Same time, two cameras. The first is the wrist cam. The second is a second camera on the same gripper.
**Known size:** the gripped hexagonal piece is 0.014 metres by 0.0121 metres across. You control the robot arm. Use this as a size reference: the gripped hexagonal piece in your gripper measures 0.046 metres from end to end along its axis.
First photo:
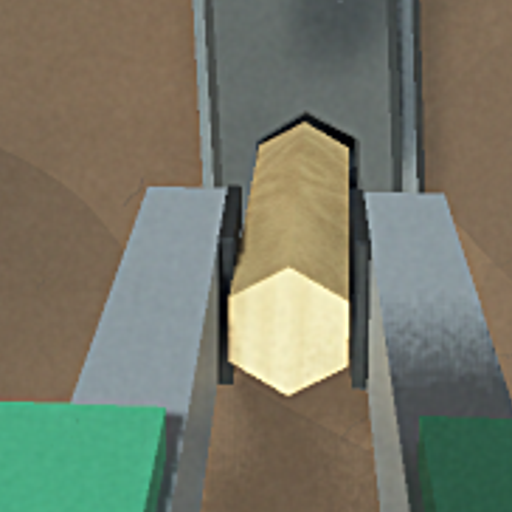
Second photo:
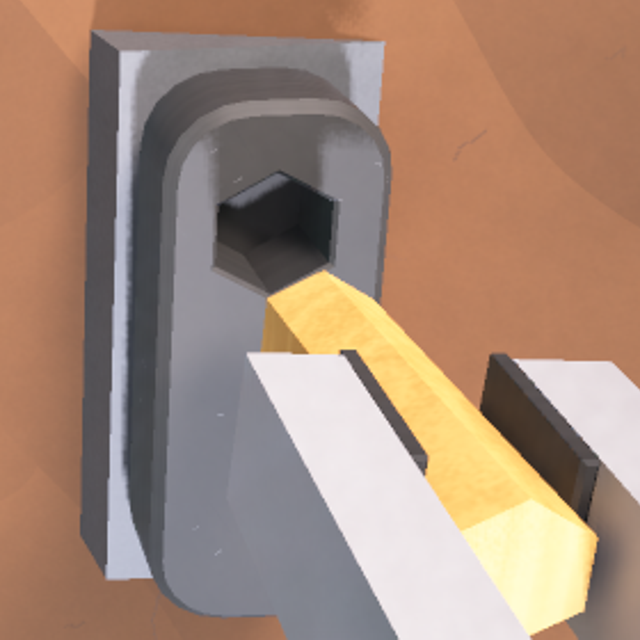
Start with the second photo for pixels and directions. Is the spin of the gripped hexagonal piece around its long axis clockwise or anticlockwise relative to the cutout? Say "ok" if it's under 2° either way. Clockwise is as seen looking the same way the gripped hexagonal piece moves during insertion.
Clockwise
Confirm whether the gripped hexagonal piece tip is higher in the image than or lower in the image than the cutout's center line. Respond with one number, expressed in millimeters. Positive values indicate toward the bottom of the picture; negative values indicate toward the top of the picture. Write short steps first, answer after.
Leading end at (316, 327), cutout at (275, 236)
Gap along the axis ≈ 15.2 mm
Pushed straight in, it lands at (275, 269)
Its miss has a component of 33.8 px toward the bottom of the picture
Scale that way ≈ 7.5 px/mm
Offset = 33.8 / 7.5 = 4.5 mm
Final answer: 4.5
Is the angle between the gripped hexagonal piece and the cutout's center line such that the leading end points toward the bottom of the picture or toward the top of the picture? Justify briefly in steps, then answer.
Leading end at (316, 327)
30 mm back along its center line: (432, 468)
If it were straight, that would be at (424, 477)
The difference has a component of 8.7 px toward the top of the picture
At about 9.43 px/mm, that's 8.7 / 9.43 = 0.9 mm
Its rear end leans asin(0.9 / 30) = 2° that way, so its leading end points toward the bottom of the picture
Final answer: Down
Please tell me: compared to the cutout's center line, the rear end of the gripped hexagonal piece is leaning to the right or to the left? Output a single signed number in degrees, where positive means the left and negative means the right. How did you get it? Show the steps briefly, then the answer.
Leading end at (316, 327)
30 mm back along its center line: (432, 468)
If it were straight, that would be at (424, 477)
The difference has a component of 6.3 px to the right
At about 10.75 px/mm, that's 6.3 / 10.75 = 0.6 mm
Its rear end leans asin(0.6 / 30) = 1° that way, so its leading end points to the left
Final answer: -1
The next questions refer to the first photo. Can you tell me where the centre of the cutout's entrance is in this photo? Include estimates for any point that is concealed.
(308, 168)
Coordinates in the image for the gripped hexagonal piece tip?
(303, 171)
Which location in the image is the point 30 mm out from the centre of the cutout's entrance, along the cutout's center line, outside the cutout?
(305, 245)
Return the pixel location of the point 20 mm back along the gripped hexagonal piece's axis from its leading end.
(298, 230)
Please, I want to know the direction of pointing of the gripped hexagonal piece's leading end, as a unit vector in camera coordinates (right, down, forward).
[0.09, -0.20, 0.98]
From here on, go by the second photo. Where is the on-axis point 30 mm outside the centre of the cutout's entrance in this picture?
(365, 355)
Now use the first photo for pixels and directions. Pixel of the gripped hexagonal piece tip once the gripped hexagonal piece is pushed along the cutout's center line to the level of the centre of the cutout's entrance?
(305, 138)
